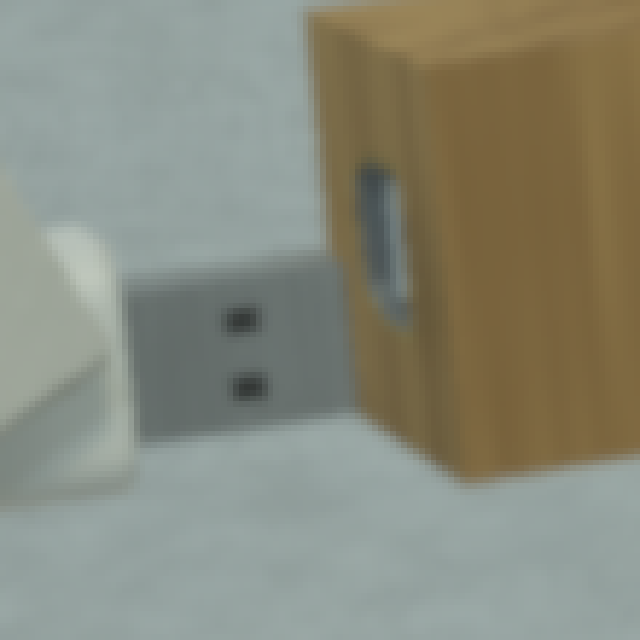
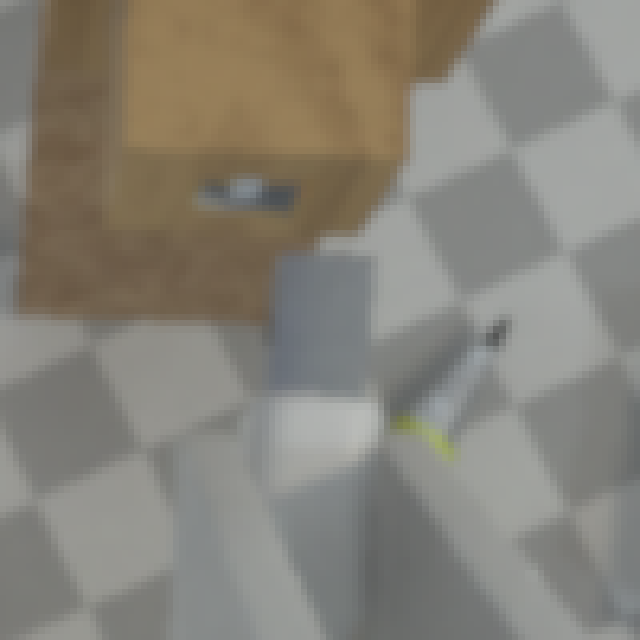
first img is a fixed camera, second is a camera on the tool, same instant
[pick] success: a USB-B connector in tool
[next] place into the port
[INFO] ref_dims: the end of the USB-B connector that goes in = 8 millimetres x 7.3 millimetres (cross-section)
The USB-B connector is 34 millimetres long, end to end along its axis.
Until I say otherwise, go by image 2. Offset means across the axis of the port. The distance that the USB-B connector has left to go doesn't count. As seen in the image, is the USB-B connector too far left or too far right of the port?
Too far right

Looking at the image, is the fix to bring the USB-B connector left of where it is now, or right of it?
The fix is to bring it left.

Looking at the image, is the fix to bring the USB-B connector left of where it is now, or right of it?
The fix is to bring it left.

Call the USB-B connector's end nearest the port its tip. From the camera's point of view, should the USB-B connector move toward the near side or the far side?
Toward the near side.

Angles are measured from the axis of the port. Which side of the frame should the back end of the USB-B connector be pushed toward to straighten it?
Right

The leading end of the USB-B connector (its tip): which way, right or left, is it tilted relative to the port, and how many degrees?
Right, 3.9°

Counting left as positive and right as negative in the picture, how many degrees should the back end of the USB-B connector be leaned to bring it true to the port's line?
-3.9°
